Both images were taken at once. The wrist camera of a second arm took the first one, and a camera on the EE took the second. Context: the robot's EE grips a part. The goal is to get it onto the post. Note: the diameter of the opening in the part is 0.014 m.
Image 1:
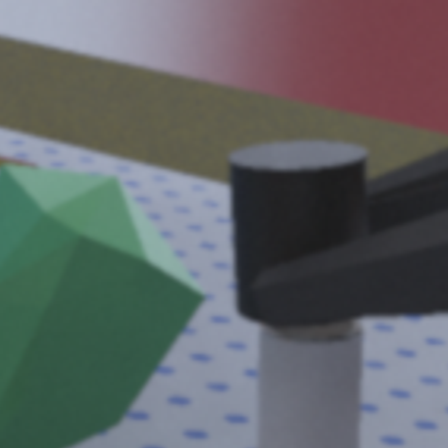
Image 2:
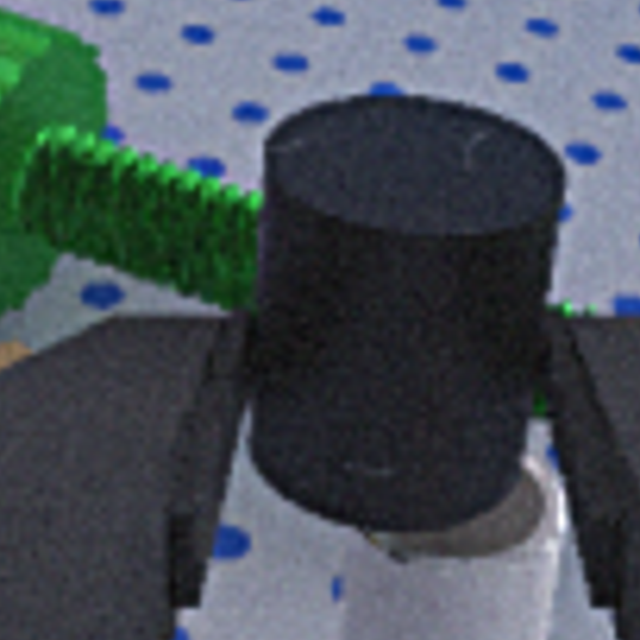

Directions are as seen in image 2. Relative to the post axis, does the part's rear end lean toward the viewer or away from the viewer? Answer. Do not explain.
away
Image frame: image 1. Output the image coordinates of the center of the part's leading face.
(303,309)
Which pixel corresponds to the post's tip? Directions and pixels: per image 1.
(311,324)
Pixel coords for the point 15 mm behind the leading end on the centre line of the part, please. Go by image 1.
(298,190)
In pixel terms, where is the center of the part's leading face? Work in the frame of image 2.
(385,448)
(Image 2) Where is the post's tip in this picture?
(456,497)
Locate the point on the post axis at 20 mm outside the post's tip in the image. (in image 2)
(486,220)
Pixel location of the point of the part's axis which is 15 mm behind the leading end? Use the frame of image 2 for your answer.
(408,229)
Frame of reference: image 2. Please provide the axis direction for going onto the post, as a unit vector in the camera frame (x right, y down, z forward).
[-0.06, 0.83, 0.56]
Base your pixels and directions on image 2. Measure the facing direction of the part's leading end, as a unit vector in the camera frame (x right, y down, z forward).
[-0.09, 0.86, 0.50]
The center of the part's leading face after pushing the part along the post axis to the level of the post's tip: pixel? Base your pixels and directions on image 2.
(381,492)
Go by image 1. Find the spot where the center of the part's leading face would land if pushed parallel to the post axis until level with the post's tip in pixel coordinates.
(303,335)
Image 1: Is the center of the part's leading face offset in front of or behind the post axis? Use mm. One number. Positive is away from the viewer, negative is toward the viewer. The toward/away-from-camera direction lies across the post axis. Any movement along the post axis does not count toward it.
-4.5
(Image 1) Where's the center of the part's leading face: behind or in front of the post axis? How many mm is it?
in front, 4.5 mm
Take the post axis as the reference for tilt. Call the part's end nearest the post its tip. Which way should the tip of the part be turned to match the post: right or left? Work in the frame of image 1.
Left
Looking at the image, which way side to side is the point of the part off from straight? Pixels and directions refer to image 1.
Right
